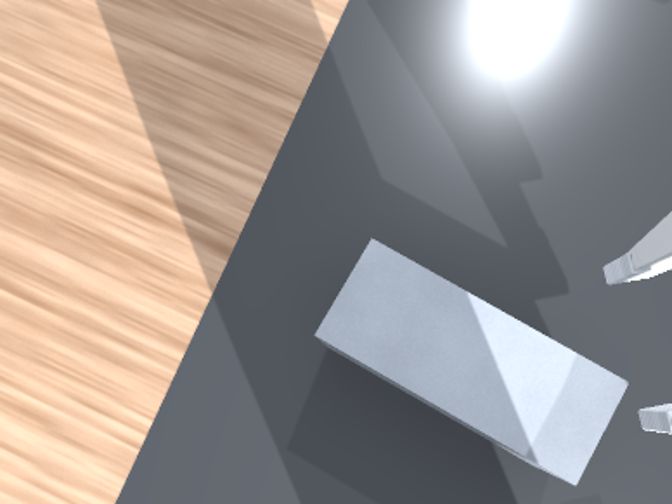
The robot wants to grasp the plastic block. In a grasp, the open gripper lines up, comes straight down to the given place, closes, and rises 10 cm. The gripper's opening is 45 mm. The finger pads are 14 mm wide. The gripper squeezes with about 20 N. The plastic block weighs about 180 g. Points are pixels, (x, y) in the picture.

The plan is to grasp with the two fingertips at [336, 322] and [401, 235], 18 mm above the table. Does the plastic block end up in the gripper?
No
